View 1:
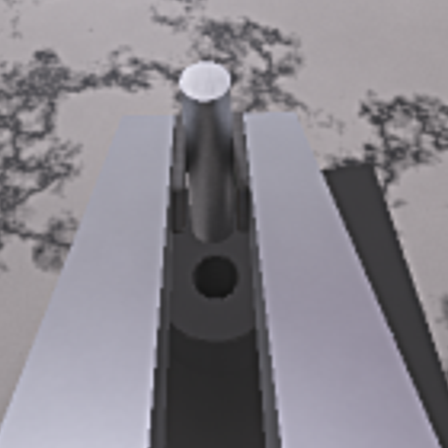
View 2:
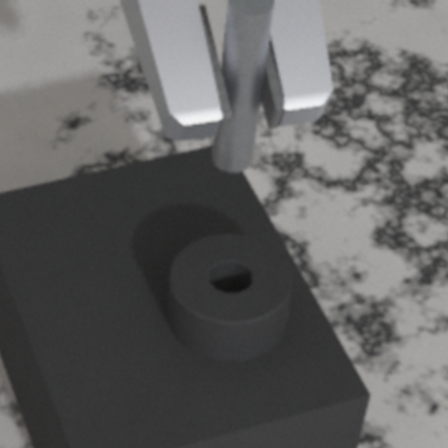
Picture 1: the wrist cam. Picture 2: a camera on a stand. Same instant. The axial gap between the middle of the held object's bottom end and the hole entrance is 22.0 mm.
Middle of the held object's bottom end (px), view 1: (213, 222)
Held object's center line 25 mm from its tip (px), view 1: (206, 101)
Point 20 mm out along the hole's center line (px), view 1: (213, 202)
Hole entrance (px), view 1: (215, 276)

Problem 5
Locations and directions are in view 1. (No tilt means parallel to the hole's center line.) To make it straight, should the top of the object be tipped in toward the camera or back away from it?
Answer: It should be tipped 2 degrees in toward the camera.

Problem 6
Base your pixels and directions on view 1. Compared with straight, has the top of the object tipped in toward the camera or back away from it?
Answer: It has tipped 2 degrees back away from the camera.
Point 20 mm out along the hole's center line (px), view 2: (238, 186)
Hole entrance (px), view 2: (230, 276)
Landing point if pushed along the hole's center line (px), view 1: (216, 304)
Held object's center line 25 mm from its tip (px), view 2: (248, 24)

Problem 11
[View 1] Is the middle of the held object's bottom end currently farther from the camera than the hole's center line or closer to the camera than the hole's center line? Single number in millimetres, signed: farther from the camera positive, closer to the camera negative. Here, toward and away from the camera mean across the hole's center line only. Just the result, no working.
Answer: -5
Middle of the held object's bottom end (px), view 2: (232, 157)
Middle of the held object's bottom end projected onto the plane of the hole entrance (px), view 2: (224, 257)
